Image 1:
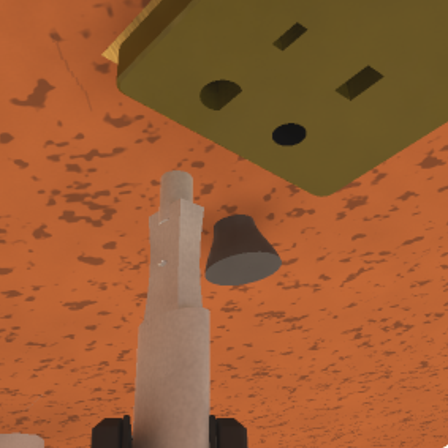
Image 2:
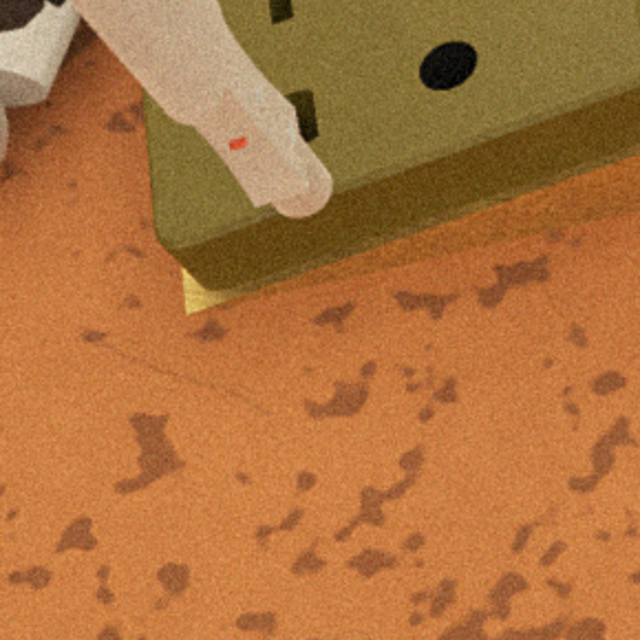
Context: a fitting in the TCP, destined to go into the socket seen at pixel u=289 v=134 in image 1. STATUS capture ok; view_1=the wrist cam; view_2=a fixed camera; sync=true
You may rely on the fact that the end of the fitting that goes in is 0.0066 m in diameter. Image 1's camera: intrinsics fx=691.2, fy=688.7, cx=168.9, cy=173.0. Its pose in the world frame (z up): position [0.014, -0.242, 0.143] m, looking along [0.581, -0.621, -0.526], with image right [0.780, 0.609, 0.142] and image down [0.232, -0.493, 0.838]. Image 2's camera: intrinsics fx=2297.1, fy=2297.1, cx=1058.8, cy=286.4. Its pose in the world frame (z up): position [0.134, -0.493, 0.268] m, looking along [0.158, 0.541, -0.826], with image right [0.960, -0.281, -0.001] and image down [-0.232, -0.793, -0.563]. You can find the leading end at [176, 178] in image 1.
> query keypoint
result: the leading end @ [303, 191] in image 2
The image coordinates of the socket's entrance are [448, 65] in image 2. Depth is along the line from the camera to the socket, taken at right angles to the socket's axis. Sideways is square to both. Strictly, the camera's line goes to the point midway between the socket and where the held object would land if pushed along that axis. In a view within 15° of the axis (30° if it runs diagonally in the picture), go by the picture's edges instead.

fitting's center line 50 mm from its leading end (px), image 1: [169, 436]
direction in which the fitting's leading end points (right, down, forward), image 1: [0.03, -0.86, 0.51]
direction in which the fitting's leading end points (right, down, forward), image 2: [0.08, 0.43, 0.90]
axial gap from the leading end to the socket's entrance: 8 mm
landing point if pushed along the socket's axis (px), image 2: [336, 231]
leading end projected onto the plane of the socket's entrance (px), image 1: [176, 148]

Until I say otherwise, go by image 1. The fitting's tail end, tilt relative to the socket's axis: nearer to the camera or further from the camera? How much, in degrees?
further, 8 degrees

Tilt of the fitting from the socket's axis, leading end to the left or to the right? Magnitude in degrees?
right, 2 degrees

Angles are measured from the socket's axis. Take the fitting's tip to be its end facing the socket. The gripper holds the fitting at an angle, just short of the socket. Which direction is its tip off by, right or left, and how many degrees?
Right, 2 degrees

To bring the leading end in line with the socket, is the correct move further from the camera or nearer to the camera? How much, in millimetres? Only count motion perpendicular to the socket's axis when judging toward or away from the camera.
nearer, 2 mm

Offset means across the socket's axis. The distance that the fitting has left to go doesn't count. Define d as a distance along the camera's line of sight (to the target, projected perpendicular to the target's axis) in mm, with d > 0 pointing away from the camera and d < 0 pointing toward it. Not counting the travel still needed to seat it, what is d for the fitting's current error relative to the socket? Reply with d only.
2
